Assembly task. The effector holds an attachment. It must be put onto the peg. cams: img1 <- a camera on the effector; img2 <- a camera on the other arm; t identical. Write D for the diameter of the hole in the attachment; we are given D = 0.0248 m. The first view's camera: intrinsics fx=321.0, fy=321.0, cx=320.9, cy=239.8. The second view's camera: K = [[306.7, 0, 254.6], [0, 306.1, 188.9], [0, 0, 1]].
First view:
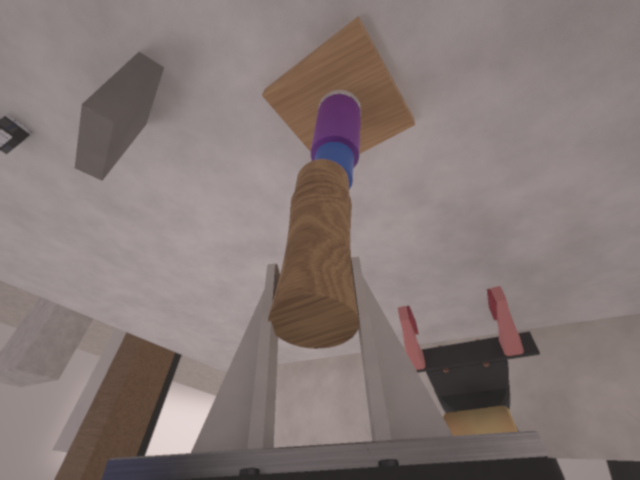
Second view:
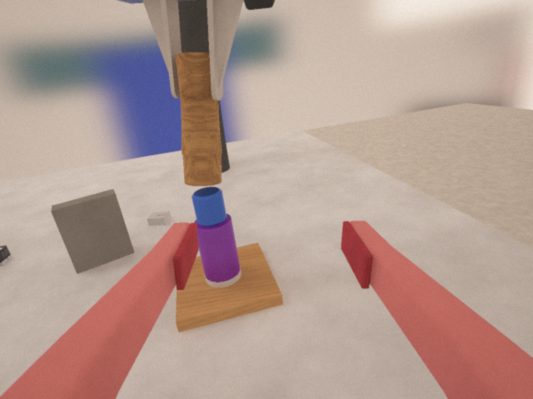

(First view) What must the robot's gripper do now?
Swing the attachment's tail end 2 degrees to the left and 11 degrees further from the camera, pivoting on its leading end. Move the attachment 0.0052 m to the right and 0.0045 m further from the camera. Then slide it straight on.
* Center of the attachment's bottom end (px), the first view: (322, 182)
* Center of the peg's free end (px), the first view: (331, 183)
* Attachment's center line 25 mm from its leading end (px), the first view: (320, 208)
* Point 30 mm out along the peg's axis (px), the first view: (327, 221)
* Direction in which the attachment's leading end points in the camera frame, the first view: [0.04, -0.65, 0.75]
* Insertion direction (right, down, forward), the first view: [0.09, -0.78, 0.62]
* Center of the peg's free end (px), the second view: (206, 191)
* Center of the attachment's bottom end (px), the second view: (203, 182)
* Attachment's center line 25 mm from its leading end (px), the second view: (201, 150)
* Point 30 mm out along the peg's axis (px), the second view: (198, 154)
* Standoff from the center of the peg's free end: 0.0056 m
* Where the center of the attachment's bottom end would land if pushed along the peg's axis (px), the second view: (204, 188)
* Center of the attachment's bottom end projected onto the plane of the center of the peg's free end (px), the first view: (323, 176)

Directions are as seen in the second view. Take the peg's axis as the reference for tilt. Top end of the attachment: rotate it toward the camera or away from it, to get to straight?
Toward

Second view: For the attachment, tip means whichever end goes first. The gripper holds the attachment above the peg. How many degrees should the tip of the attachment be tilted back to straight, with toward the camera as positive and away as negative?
-7°
